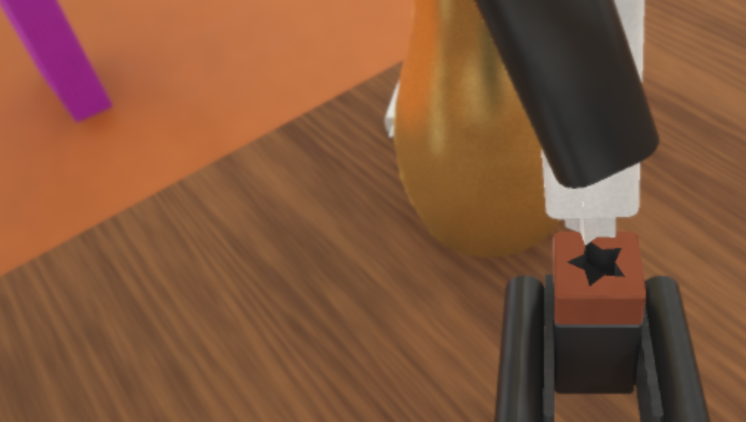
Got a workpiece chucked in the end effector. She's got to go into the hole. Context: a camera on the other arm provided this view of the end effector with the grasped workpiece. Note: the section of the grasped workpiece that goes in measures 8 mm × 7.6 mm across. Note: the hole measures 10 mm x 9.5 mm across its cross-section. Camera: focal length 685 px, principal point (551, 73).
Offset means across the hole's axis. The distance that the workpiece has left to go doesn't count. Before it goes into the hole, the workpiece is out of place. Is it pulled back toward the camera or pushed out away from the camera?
Pulled back
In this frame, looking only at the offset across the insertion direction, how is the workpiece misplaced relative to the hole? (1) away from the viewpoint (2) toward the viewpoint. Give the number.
2
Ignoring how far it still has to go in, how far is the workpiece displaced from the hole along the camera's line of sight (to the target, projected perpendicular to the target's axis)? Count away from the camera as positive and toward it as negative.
-2.0 mm
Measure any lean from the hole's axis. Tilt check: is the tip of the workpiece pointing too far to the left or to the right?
right
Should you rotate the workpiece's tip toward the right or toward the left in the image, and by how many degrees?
Toward the left, 3°
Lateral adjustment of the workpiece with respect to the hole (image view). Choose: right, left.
Right
